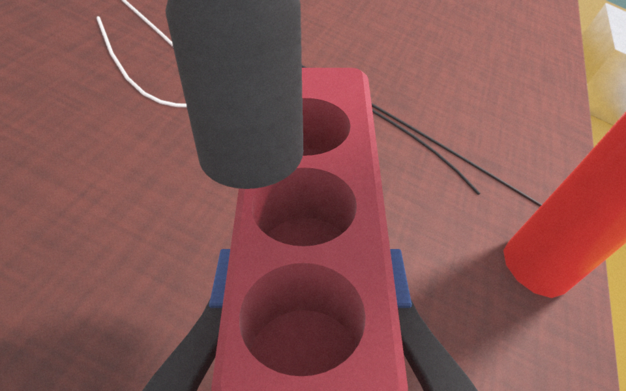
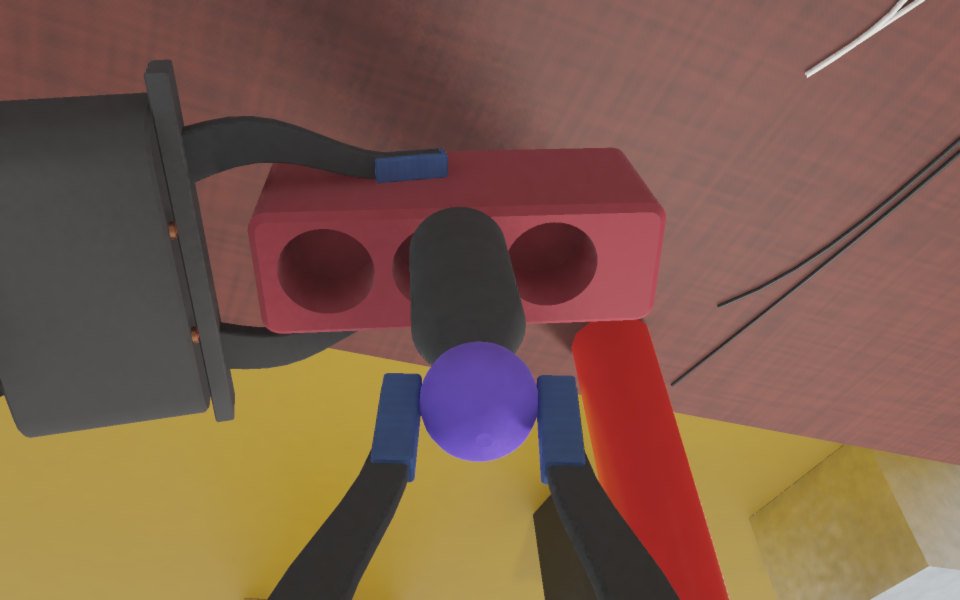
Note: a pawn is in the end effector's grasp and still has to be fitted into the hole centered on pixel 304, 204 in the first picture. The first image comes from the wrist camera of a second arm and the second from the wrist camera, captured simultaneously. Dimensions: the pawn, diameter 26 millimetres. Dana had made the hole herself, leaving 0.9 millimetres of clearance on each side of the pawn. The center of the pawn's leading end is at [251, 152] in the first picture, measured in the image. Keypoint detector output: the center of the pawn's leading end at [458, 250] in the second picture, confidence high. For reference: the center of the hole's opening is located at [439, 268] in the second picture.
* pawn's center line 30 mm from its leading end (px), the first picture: [238, 44]
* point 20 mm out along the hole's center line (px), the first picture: [303, 147]
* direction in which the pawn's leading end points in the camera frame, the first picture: [0.00, 0.68, 0.73]
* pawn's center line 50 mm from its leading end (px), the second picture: [472, 357]
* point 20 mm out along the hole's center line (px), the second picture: [443, 303]
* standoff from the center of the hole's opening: 14.3 mm
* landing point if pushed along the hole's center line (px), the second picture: [454, 227]
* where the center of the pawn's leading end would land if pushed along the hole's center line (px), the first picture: [256, 191]
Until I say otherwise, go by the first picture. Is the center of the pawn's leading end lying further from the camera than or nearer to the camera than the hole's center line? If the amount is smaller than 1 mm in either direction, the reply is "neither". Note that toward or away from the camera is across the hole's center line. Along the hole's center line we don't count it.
further
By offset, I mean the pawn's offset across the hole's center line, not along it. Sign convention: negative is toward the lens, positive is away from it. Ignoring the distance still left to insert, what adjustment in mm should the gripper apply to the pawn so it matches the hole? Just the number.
-5.7
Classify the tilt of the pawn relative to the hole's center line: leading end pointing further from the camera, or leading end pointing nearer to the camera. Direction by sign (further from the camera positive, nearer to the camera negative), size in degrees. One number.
0
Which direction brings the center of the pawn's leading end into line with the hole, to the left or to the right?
right
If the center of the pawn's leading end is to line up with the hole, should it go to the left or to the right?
right
